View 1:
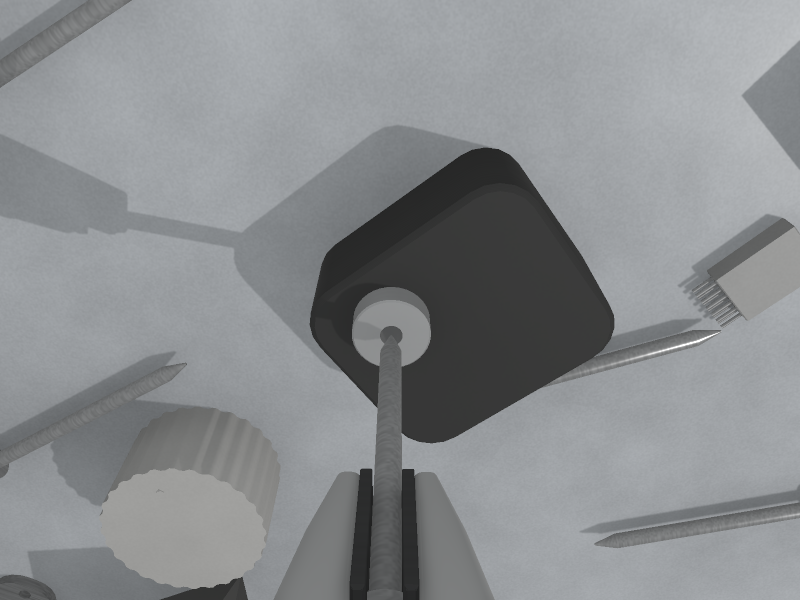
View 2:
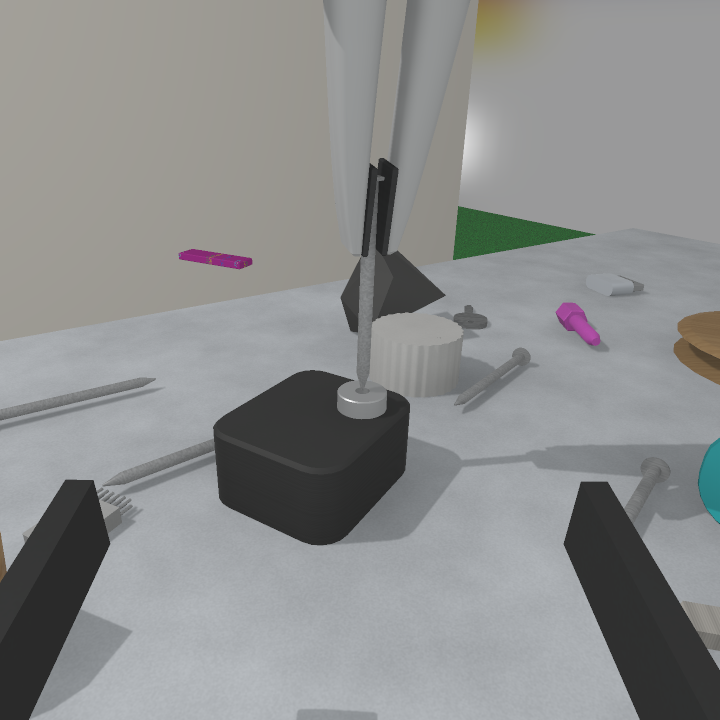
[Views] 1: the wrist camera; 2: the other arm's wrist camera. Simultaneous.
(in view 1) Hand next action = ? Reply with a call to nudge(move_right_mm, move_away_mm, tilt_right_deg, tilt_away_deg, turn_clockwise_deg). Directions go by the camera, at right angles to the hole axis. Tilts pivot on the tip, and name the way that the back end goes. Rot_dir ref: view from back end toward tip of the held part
nudge(0.0, -0.1, 0, 0, 0)
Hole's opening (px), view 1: [391, 335]
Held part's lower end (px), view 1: [391, 336]
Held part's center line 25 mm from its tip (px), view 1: [389, 404]
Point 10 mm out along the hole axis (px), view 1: [390, 360]
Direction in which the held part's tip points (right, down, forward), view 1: [0.00, -0.46, 0.89]
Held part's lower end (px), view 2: [362, 390]
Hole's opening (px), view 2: [362, 390]
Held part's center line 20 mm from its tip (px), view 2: [364, 337]
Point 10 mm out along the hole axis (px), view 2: [363, 364]
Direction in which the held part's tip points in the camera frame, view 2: [-0.03, 0.91, 0.42]
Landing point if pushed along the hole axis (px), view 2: [362, 390]
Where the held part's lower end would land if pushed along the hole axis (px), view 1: [391, 336]

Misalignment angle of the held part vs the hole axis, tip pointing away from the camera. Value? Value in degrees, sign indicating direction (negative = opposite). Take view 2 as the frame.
0.2
